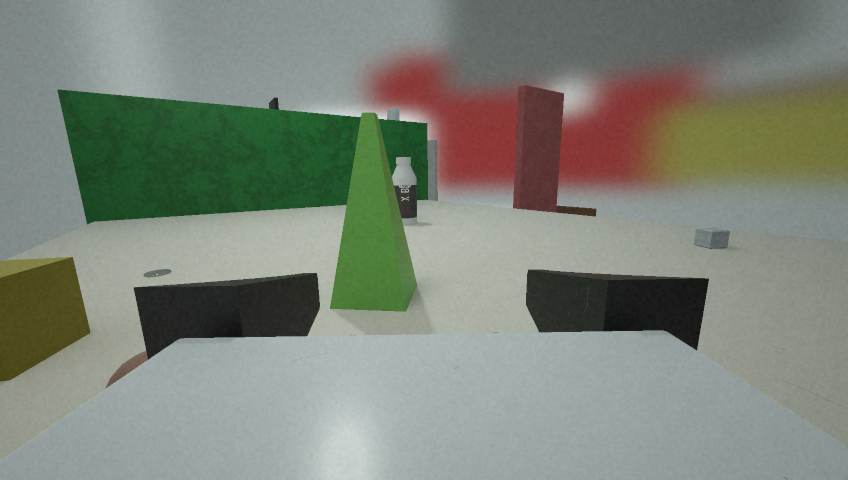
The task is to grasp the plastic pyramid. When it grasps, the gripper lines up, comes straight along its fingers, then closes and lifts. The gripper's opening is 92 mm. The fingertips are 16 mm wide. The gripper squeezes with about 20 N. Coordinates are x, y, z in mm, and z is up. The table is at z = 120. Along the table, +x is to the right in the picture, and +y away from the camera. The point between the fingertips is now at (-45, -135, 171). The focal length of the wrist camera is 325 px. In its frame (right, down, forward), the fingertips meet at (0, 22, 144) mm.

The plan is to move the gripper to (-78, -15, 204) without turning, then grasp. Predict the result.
It's held firmly, and lifts cleanly.

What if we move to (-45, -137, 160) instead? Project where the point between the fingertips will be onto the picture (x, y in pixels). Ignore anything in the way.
(423, 314)

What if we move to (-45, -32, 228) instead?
(422, 164)

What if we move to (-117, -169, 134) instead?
(225, 421)

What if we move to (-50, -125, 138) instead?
(415, 345)

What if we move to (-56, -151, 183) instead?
(394, 273)

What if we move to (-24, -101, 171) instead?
(462, 266)

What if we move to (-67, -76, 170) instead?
(389, 258)

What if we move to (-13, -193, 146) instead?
(537, 442)
